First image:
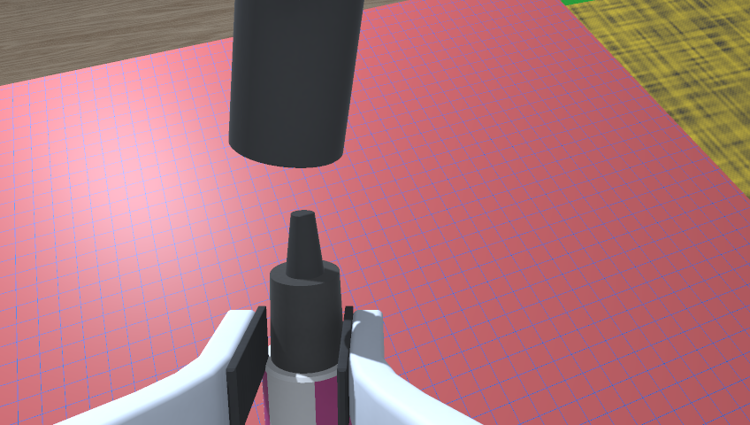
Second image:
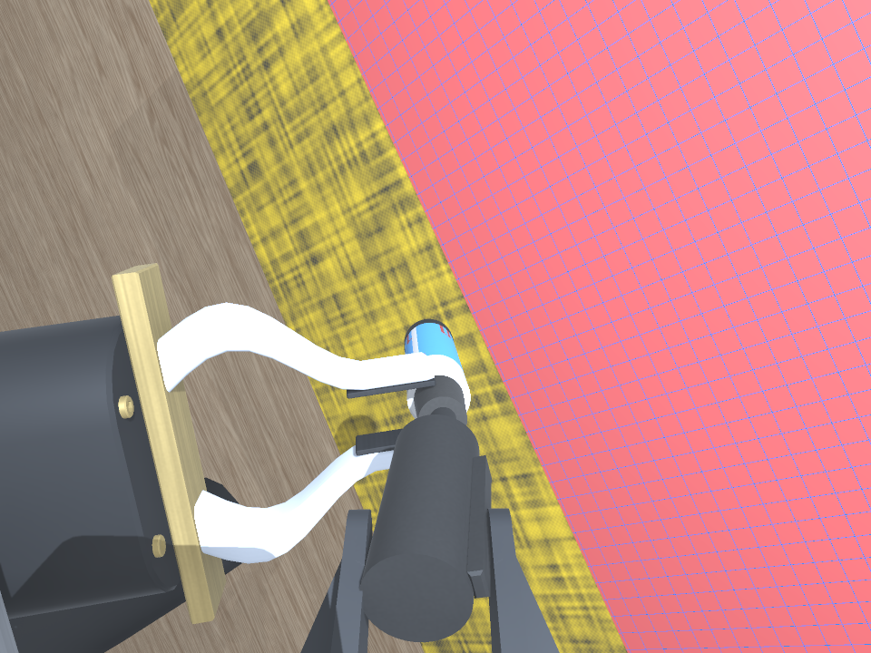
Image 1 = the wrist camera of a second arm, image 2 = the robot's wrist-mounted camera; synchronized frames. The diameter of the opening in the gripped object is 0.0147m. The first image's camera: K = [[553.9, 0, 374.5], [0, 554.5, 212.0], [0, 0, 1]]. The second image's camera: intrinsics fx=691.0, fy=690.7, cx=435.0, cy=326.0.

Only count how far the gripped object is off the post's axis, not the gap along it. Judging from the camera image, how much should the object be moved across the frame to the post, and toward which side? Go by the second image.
2.3 mm toward the right
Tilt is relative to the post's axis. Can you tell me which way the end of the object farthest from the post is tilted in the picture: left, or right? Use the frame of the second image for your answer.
Left
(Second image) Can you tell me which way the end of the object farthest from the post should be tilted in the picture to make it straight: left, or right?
Right
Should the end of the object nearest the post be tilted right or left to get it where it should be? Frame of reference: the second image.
left
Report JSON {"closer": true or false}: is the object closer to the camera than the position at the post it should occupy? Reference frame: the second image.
{"closer": true}
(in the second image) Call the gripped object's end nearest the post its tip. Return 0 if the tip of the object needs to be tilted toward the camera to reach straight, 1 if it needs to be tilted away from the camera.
1
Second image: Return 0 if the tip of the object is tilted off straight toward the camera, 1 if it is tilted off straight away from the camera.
0
